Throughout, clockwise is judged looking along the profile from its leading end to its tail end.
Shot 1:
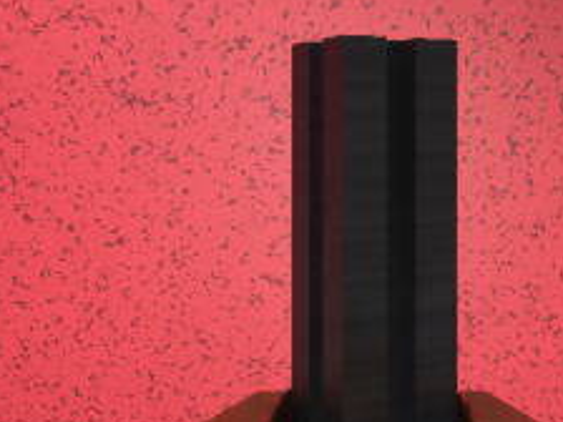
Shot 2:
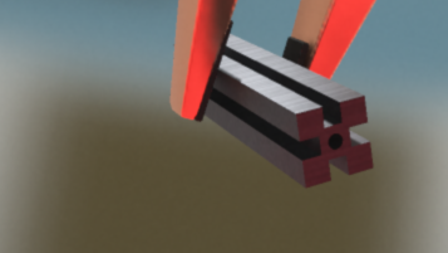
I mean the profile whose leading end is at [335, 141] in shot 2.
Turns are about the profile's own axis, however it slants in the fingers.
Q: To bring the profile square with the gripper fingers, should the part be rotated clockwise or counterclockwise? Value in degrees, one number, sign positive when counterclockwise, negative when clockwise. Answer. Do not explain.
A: -27
